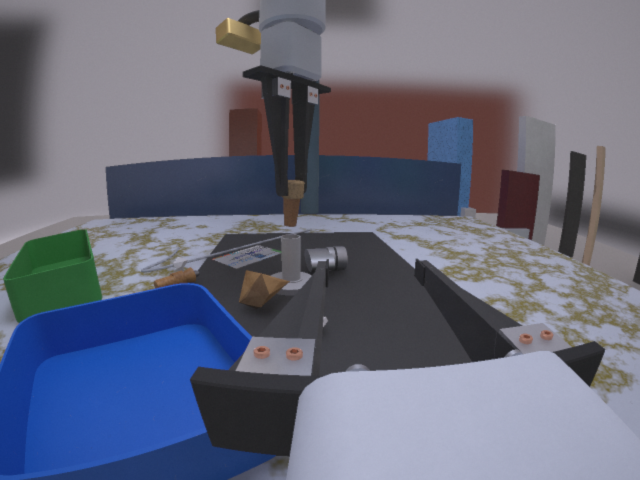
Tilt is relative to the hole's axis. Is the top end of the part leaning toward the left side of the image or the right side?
Right side

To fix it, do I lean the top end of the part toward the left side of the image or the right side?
Left side

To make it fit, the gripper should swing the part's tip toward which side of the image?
Right
